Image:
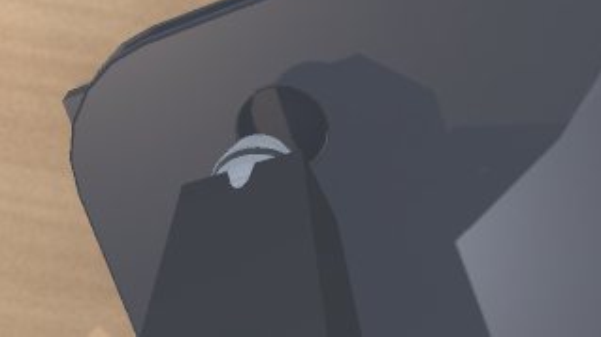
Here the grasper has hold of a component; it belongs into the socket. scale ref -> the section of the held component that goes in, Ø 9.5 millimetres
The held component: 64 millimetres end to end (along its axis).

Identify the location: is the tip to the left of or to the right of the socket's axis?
left
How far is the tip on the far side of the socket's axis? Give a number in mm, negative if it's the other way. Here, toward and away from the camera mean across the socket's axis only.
-3.0
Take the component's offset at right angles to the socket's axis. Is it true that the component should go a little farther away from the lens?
Yes
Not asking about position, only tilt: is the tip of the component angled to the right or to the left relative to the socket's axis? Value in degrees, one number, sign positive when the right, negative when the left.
-3
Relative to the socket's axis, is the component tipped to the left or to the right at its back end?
right
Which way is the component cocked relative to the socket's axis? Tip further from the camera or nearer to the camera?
nearer
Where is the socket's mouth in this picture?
(282, 131)
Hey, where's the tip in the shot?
(260, 158)
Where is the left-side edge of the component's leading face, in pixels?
(230, 155)
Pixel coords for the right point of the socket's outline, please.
(327, 136)
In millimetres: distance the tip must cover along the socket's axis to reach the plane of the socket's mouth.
17.5 mm
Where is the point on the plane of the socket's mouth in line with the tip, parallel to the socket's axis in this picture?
(265, 105)
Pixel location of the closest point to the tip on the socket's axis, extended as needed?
(279, 188)
